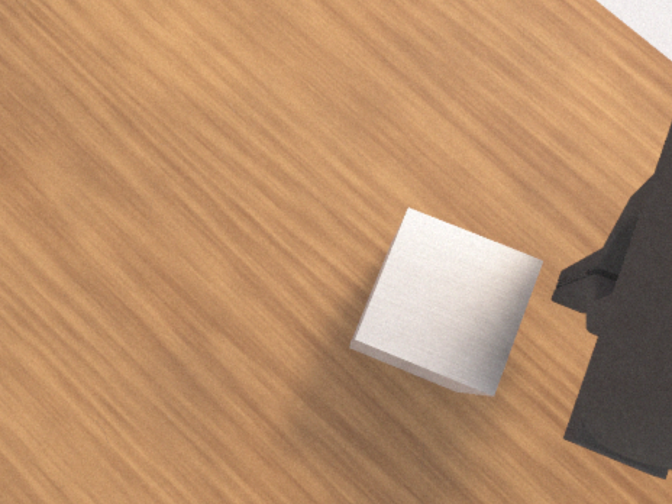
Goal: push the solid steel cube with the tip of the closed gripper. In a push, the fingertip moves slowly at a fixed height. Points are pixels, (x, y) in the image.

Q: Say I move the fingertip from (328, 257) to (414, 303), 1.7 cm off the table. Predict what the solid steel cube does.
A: It slides along with almost no turn.
